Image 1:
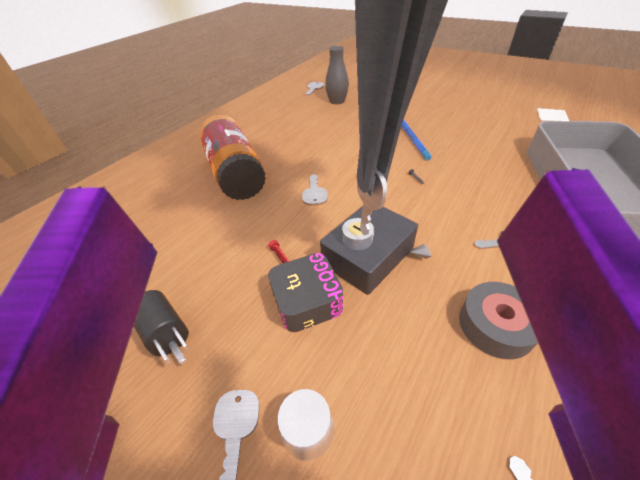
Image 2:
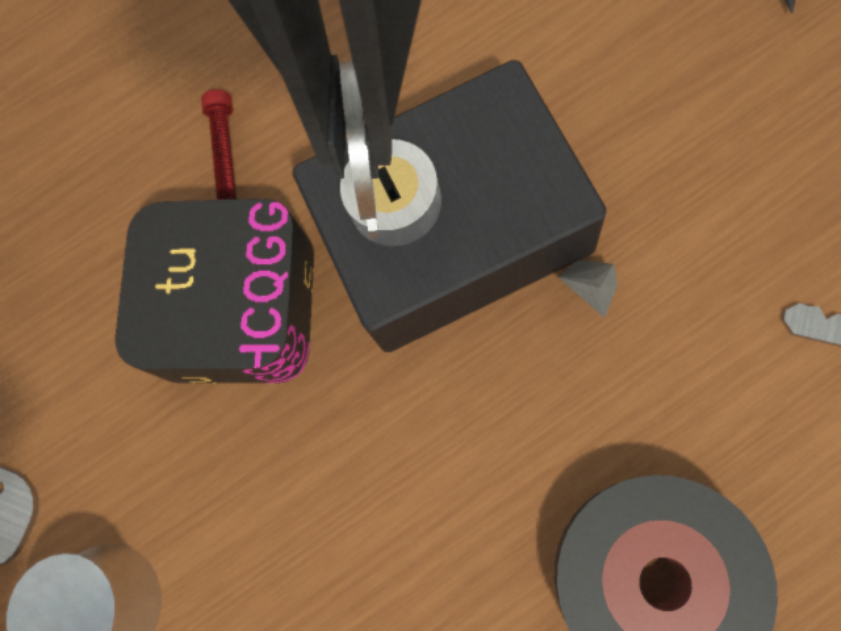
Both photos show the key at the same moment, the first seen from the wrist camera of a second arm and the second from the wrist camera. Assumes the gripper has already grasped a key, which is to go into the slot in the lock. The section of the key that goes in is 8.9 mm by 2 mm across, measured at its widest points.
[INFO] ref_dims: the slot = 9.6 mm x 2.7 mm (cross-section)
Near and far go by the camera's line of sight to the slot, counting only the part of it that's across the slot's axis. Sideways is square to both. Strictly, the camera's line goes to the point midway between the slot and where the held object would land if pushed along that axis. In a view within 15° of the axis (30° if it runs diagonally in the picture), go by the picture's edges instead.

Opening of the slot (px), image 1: (358, 228)
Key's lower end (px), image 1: (364, 234)
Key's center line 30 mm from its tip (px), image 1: (369, 199)
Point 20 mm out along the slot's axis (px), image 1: (358, 208)
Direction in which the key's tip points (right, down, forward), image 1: [-0.03, 0.76, 0.65]
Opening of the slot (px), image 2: (388, 184)
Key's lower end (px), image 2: (373, 226)
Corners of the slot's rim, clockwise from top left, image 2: (375, 170), (385, 165), (401, 198), (391, 203)
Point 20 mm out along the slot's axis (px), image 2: (373, 147)
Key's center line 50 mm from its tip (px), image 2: (353, 109)
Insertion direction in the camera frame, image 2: [0.12, 0.25, 0.96]
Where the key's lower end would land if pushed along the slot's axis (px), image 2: (378, 236)
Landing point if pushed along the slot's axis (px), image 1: (363, 240)

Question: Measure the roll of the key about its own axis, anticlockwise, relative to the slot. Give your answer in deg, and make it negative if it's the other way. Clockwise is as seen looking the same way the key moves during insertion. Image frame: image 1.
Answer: -18

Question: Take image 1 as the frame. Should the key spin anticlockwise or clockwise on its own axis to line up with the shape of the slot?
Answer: Anticlockwise

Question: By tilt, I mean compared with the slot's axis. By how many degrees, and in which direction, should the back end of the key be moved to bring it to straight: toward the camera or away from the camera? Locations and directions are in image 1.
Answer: 6°, toward the camera

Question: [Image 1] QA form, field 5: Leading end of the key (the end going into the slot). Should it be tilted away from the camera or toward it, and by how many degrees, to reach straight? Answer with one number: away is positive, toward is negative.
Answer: 6°

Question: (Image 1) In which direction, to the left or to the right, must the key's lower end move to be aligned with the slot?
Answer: Left

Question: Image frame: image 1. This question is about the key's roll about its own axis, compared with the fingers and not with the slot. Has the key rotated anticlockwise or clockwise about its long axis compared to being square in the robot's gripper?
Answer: Anticlockwise

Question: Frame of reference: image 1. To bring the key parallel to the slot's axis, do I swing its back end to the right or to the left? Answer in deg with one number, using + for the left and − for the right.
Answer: 4

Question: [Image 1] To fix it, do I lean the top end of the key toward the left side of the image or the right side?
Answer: Left side

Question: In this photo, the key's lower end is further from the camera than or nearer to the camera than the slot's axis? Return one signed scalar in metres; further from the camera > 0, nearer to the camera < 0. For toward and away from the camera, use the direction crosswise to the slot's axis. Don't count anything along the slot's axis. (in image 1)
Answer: -0.0129

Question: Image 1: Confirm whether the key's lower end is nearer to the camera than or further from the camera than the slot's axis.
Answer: Nearer
